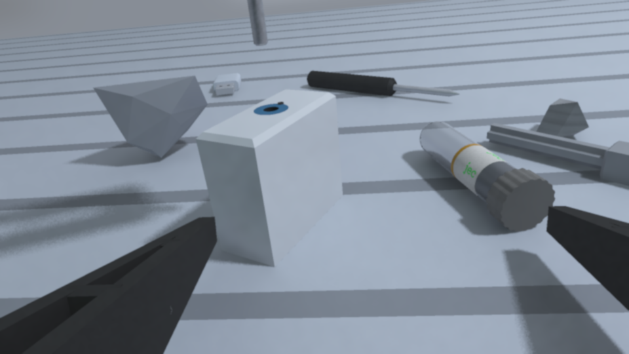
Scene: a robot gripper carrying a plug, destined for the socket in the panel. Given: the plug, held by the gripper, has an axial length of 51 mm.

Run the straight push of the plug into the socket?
Yes. It's lined up and straight, so push it straight in.
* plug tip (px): (261, 45)
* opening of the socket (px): (271, 109)
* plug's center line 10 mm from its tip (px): (255, 6)
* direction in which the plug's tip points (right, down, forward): [0.09, 0.89, 0.46]
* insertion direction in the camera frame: [0.09, 0.89, 0.46]
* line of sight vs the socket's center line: 73 deg
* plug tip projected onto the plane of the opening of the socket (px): (270, 109)
